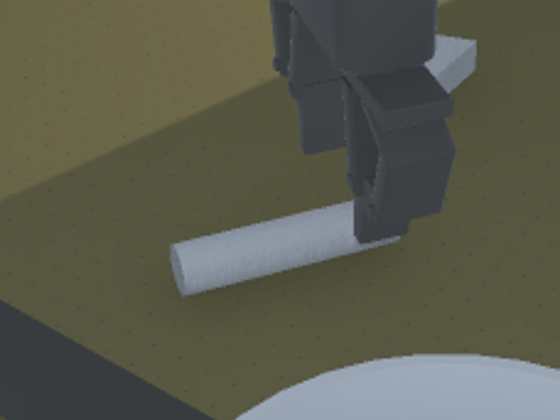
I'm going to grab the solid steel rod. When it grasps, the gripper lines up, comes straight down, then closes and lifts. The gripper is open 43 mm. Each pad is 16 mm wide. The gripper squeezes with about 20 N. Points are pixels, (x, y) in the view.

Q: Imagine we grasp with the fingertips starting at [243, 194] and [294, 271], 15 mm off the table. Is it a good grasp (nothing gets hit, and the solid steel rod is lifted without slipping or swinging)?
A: No.
